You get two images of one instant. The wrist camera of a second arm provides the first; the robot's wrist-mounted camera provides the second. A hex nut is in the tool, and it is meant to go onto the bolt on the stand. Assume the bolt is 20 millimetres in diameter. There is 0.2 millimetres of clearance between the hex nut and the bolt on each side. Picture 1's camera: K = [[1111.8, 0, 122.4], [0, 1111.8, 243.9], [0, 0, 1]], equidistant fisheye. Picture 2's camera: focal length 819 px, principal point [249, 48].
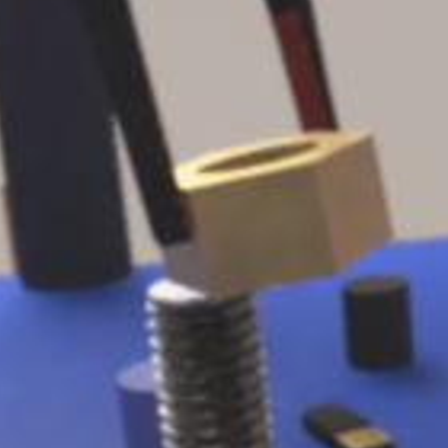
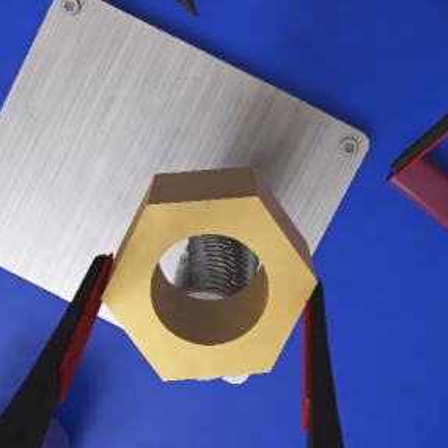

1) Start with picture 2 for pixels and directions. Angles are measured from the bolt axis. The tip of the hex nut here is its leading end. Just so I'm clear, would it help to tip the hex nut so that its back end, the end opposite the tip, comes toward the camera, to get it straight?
Yes
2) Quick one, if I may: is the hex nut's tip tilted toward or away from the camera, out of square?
Toward
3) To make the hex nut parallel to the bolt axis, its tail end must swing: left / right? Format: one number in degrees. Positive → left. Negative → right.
5
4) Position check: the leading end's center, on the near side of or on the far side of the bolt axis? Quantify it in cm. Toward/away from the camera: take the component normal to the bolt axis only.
near side, 2.0 cm
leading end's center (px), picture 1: [280, 261]
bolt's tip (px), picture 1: [201, 284]
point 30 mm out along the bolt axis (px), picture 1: [179, 112]
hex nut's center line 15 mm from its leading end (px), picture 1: [259, 170]
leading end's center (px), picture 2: [210, 249]
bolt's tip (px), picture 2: [202, 336]
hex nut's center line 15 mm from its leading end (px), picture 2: [209, 285]
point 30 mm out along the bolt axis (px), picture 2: [183, 415]
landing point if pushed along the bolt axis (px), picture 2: [213, 240]
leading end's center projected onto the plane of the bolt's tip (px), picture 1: [284, 296]
